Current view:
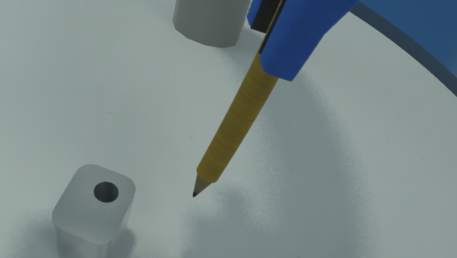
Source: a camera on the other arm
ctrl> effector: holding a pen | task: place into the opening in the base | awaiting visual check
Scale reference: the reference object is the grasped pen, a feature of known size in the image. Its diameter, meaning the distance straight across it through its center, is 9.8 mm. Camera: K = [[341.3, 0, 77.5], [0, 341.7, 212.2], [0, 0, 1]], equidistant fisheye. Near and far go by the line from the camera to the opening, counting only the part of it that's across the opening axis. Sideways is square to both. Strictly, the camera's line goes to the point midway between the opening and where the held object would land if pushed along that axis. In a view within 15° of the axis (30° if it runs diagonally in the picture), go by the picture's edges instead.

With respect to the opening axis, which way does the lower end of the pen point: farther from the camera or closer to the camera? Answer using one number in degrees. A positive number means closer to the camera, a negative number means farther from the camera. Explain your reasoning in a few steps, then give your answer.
Lower end at x=193, y=196
50 mm back along its center line: x=247, y=104
If it were straight, that would be at x=232, y=110
The difference has a component of 12.5 px farther from the camera
At about 1.87 px/mm, that's 12.5 / 1.87 = 6.7 mm
Its upper end leans asin(6.7 / 50) = 8° that way, so its lower end points closer to the camera
Answer: 8

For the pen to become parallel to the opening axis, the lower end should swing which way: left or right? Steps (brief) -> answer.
Lower end at x=193, y=196
50 mm back along its center line: x=247, y=104
If it were straight, that would be at x=232, y=110
The difference has a component of 15.2 px right
At about 2.98 px/mm, that's 15.2 / 2.98 = 5.1 mm
Its upper end leans asin(5.1 / 50) = 6° that way, so its lower end points left
Answer: Right
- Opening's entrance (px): x=106, y=192
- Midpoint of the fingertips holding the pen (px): x=268, y=44
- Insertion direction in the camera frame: [0.01, 0.50, 0.86]
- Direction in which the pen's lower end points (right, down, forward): [-0.13, 0.57, 0.81]
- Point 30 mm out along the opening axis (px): x=110, y=147
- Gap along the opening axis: 8.6 mm
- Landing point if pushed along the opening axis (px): x=188, y=206
